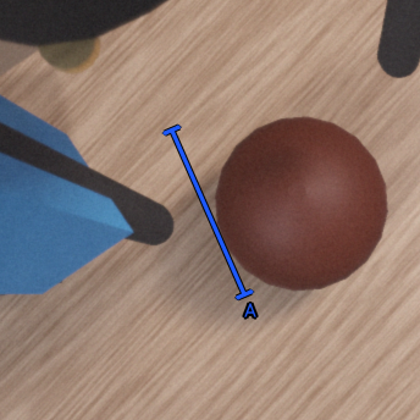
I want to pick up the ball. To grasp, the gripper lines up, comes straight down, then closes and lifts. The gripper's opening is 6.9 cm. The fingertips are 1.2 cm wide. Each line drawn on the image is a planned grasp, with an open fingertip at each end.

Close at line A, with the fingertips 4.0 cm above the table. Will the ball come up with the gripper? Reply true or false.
false
